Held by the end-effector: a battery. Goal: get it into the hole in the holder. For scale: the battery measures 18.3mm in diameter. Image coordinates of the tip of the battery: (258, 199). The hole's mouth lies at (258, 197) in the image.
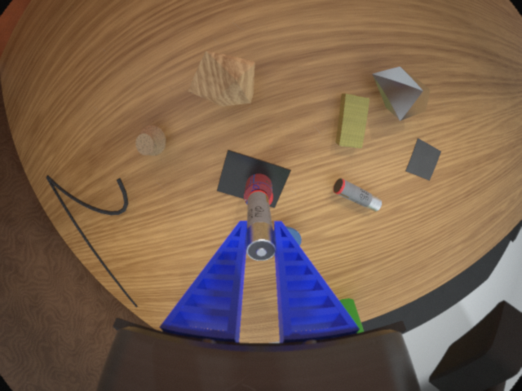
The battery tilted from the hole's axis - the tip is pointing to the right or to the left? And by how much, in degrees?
3 degrees left
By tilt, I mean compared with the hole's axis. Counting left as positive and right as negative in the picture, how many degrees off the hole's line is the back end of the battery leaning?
-3°
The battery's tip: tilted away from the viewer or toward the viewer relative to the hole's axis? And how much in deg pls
0 degrees
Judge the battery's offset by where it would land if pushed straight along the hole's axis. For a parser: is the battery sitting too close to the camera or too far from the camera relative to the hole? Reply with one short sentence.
It is too close to the camera.
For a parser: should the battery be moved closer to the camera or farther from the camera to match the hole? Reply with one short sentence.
It should be moved farther from the camera.
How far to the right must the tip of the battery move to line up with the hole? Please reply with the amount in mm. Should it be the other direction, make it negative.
0.4
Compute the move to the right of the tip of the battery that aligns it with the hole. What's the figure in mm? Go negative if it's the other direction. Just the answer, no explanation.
0.4
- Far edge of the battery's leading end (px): (257, 207)
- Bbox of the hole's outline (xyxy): [248, 189, 268, 206]
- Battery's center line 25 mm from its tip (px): (259, 214)
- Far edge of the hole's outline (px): (258, 206)
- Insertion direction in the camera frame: [0.01, -0.48, 0.88]
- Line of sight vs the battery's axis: 30 degrees
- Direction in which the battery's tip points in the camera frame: [-0.04, -0.48, 0.88]
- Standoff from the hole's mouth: 13.1 mm
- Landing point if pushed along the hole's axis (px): (258, 192)
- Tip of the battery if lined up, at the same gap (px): (258, 204)
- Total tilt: 3 degrees
